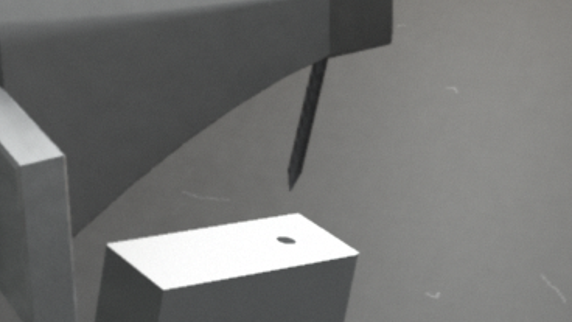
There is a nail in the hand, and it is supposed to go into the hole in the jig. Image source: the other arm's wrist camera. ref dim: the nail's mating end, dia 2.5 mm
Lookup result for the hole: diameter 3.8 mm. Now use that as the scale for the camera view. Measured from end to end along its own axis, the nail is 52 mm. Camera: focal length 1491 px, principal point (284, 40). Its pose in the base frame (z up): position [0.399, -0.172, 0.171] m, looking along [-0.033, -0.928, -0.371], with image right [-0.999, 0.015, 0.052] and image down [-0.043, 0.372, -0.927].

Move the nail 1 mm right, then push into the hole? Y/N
No. Tilt the nail's rear end 2.2 deg left, pivoting on its tip. Then make that move, and push it straight in.
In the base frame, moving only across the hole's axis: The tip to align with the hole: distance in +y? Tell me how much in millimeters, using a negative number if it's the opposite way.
0
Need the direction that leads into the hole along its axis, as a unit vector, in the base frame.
[0.12, 0.09, -0.99]
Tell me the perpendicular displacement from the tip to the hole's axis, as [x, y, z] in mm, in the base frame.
[-1.0, 0.0, -0.1]
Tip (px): (290, 190)
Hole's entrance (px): (286, 240)
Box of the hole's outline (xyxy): [275, 235, 297, 245]
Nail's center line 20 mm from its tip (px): (315, 80)
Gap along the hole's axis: 9 mm
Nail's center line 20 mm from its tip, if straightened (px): (311, 80)
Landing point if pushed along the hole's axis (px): (280, 239)
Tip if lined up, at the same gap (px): (295, 191)
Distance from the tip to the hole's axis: 1 mm
